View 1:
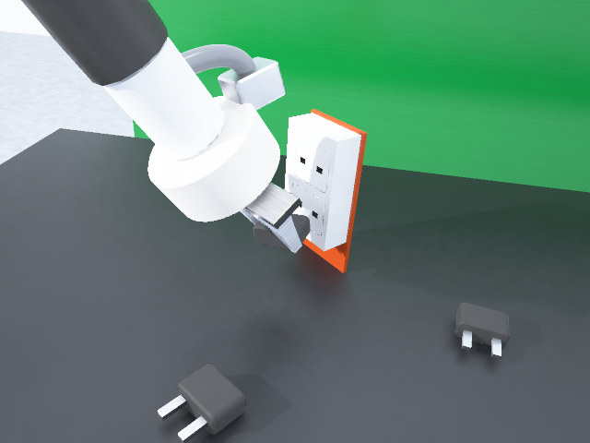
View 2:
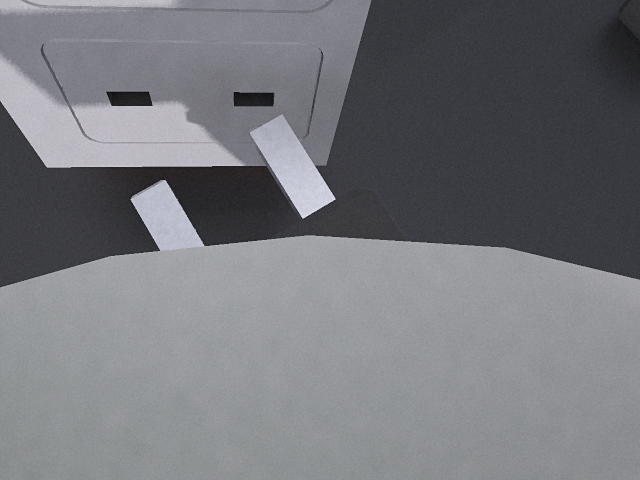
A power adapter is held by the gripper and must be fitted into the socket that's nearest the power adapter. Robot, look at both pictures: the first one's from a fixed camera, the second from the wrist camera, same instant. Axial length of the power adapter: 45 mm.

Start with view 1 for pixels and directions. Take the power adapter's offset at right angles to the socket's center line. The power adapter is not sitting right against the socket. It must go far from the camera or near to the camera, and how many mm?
Far from the camera, by 6 mm.
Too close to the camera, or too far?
Too close.
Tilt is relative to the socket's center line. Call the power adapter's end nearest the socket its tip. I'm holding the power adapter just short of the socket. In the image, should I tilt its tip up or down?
Down
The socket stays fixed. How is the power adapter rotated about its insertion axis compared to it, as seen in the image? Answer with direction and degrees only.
counterclockwise 6 degrees
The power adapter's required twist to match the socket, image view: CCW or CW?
CW
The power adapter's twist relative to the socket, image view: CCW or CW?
CCW
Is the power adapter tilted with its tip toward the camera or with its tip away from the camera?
It's tilted 21° with its tip away from the camera.
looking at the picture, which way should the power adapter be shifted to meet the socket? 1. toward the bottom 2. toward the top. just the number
1
